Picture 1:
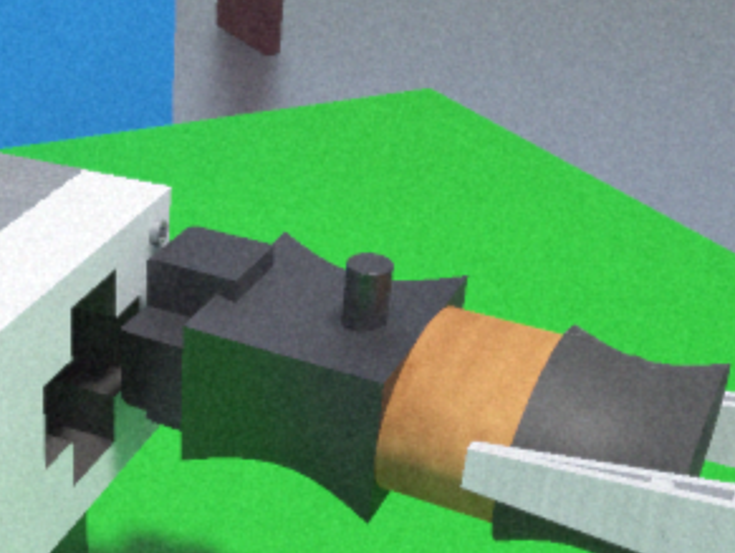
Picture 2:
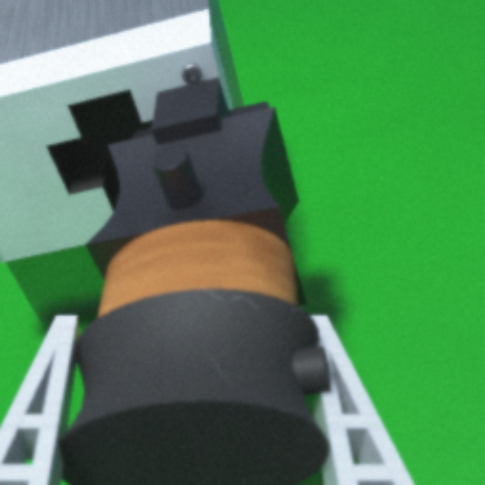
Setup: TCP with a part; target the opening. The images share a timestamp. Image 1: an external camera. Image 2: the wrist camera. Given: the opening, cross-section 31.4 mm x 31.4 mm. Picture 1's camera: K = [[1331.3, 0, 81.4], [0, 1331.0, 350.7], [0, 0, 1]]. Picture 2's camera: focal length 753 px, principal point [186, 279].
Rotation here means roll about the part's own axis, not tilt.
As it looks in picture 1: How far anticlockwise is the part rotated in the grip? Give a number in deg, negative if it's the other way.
17

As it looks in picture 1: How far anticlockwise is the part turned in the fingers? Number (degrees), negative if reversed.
17

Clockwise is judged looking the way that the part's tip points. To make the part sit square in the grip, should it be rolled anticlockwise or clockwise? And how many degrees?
Clockwise, 17°

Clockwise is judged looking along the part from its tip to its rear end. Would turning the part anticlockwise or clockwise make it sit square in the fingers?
Anticlockwise
